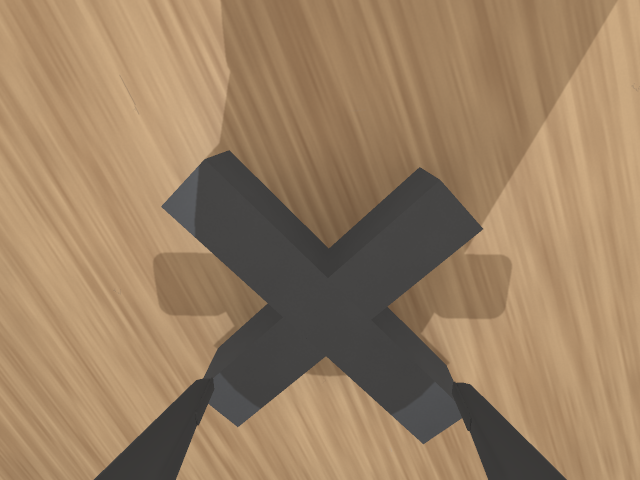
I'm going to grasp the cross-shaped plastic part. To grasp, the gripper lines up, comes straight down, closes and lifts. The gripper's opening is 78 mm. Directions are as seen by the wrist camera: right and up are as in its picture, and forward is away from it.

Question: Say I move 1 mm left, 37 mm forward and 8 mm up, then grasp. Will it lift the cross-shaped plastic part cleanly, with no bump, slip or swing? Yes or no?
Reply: Yes

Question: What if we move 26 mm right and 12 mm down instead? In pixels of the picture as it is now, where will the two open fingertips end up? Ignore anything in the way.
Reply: (291, 420) and (531, 425)

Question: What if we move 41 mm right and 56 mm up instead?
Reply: (337, 215) and (578, 215)

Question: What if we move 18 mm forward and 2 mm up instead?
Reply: (227, 360) and (435, 363)

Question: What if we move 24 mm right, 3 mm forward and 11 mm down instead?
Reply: (287, 411) and (521, 416)

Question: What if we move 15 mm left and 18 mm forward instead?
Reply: (186, 365) and (394, 368)

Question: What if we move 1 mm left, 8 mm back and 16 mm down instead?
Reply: (204, 444) and (458, 450)

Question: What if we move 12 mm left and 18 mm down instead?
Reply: (176, 436) and (414, 441)
